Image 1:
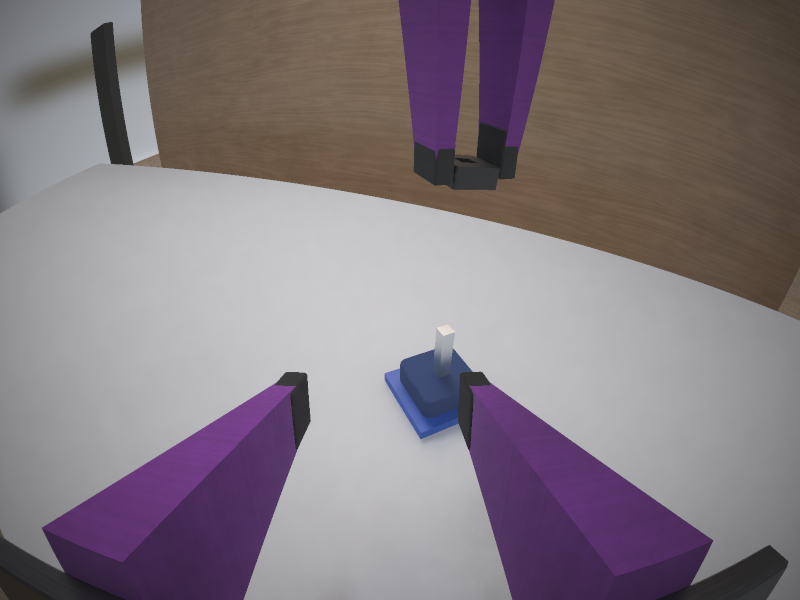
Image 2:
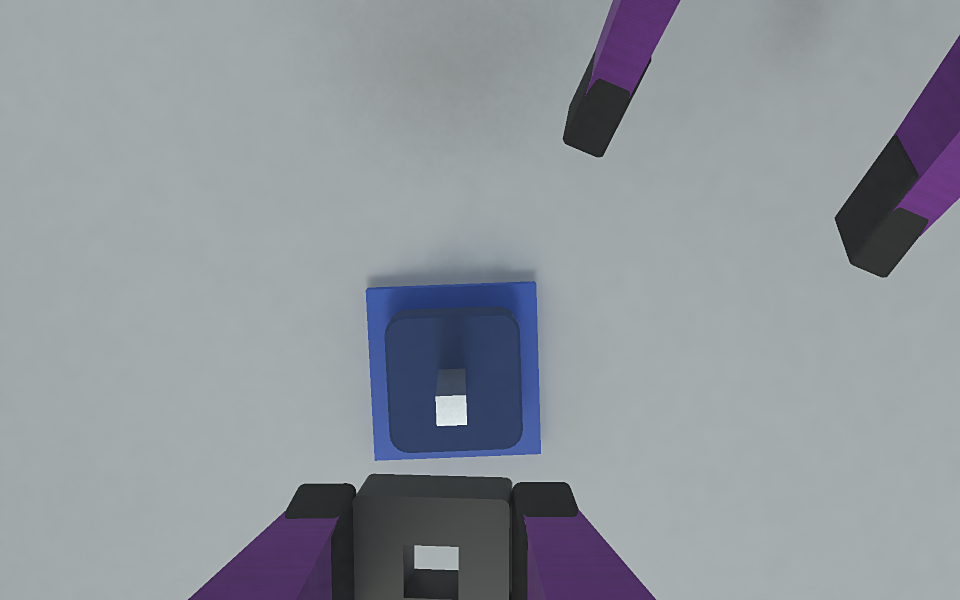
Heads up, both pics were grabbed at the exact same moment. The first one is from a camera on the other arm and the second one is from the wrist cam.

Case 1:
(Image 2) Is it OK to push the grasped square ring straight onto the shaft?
Not yet. Tilt the grasped square ring's back end 6 deg to the right, pivoting on its leading end. Turn it 2 deg anticlockwise, as seen from its back end. Move the grasped square ring 1.0 mm to the right and 0.7 mm toward the top of the picture. Then guide it straight on.
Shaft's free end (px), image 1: (445, 329)
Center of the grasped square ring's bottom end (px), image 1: (461, 182)
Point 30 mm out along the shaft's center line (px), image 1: (450, 283)
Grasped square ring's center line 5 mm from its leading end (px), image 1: (463, 171)
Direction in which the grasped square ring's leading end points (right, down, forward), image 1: [-0.11, 0.83, 0.54]
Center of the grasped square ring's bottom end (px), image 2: (439, 545)
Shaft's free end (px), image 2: (451, 410)
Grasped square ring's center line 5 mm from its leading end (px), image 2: (435, 558)
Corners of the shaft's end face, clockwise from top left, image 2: (435, 396), (465, 395), (467, 424), (436, 426)
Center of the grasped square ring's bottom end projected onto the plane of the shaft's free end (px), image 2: (447, 413)
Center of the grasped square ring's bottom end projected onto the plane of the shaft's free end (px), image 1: (446, 328)

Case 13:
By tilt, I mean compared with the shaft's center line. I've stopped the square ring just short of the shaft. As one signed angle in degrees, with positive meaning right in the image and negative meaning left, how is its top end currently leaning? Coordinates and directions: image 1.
5°
